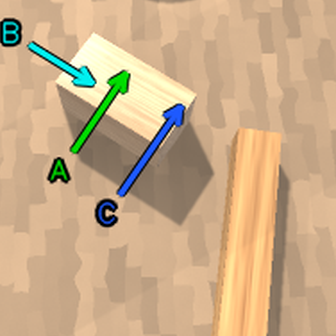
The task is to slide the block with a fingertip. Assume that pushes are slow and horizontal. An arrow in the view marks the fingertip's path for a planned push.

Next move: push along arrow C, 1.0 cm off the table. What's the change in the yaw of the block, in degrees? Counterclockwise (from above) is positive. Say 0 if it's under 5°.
51
